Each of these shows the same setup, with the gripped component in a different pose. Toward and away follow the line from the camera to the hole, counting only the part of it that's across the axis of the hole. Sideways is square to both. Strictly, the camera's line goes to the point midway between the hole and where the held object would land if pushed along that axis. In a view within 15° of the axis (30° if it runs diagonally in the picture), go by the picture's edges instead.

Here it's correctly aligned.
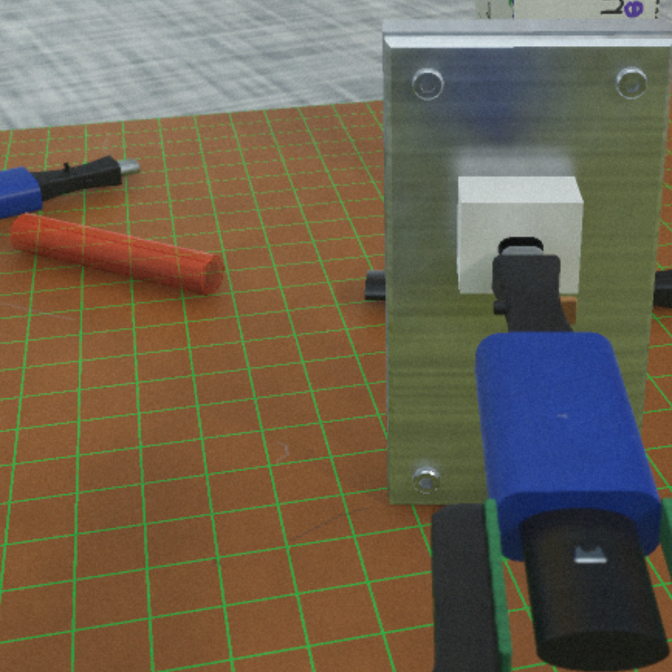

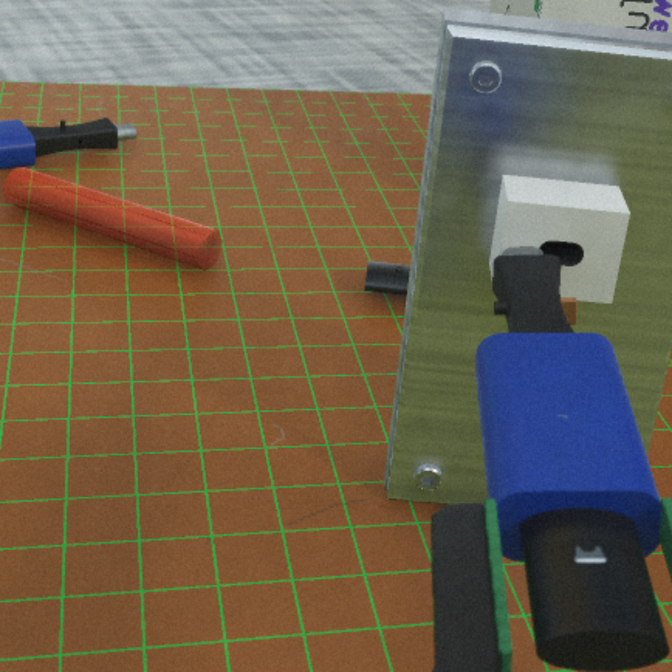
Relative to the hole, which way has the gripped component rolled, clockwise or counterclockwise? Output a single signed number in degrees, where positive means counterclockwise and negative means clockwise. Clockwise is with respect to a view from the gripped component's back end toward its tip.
6.6
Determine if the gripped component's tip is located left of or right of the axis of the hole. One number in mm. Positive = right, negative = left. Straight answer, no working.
-4.8

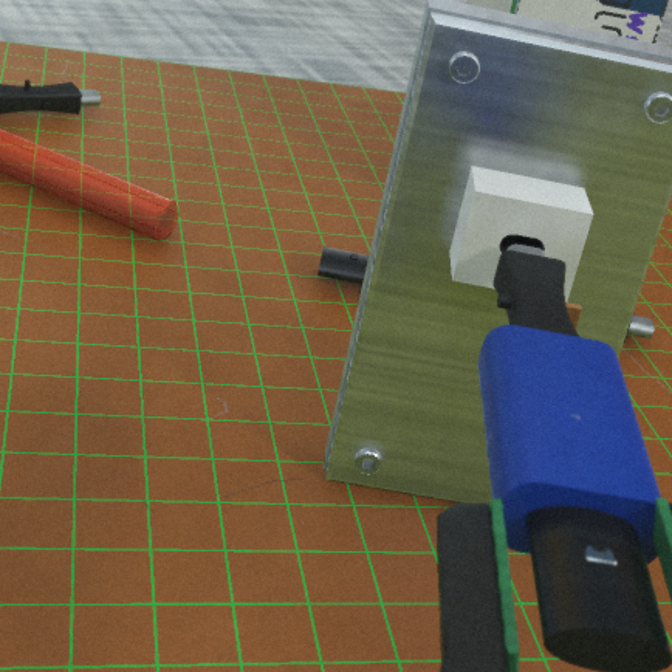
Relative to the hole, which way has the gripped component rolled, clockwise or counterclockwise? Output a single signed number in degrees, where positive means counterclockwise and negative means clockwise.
0.0
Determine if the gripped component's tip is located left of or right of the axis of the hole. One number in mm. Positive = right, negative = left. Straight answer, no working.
0.2

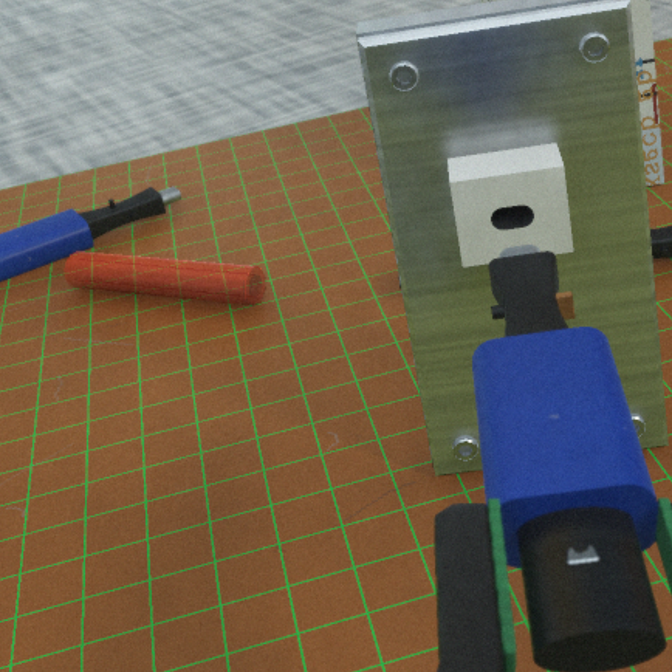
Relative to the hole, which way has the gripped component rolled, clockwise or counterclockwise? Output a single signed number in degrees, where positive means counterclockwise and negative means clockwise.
0.0
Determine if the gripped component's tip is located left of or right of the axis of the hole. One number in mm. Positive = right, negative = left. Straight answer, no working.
0.0

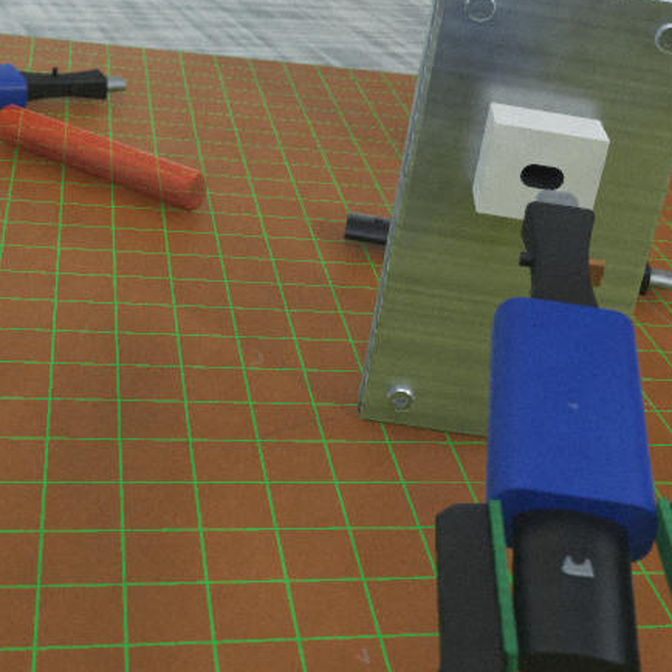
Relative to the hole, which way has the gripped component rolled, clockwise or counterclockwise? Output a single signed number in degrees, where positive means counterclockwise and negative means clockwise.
2.9
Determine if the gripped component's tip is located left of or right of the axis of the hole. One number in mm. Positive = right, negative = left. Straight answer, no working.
0.9

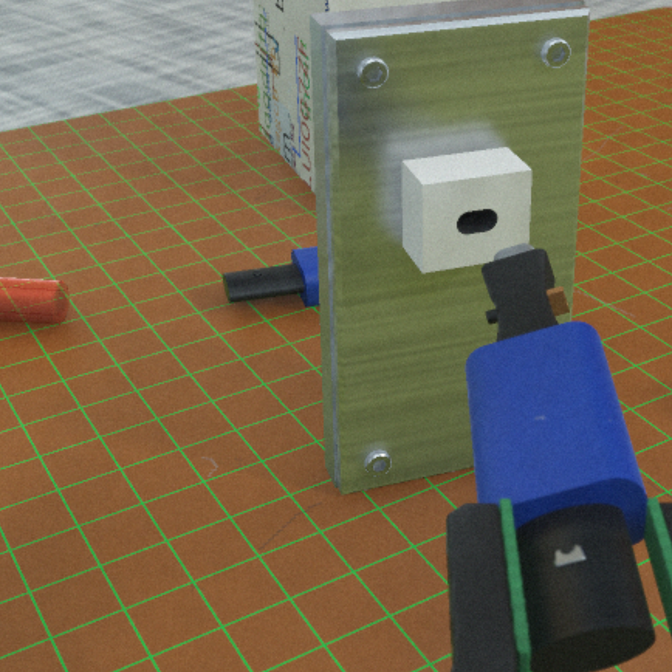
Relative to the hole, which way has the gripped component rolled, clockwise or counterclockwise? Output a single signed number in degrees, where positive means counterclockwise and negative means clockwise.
17.8
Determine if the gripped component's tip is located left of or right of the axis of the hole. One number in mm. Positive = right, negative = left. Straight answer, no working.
0.6
